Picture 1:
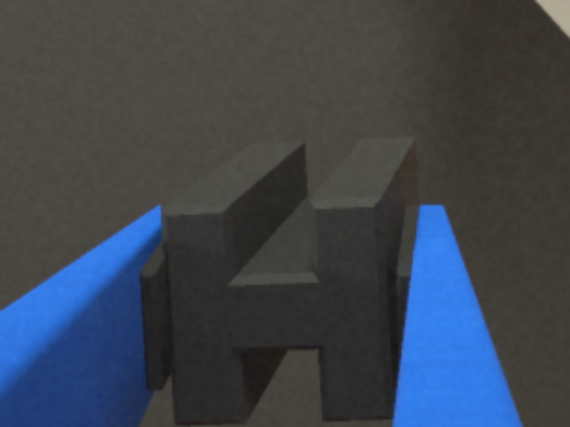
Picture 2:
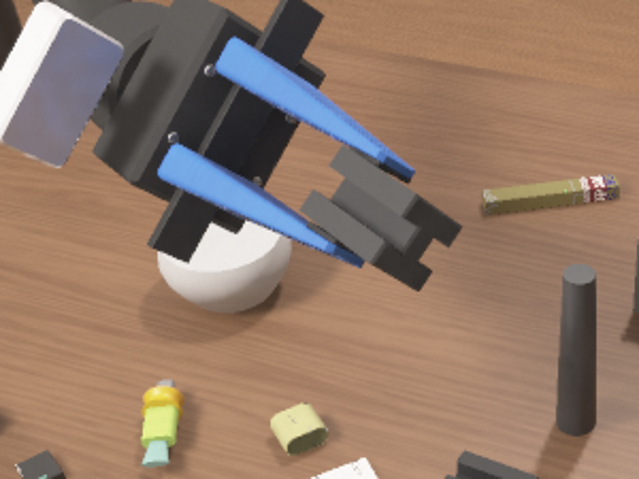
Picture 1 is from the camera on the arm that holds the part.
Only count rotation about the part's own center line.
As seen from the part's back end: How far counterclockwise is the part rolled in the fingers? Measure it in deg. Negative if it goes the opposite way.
3
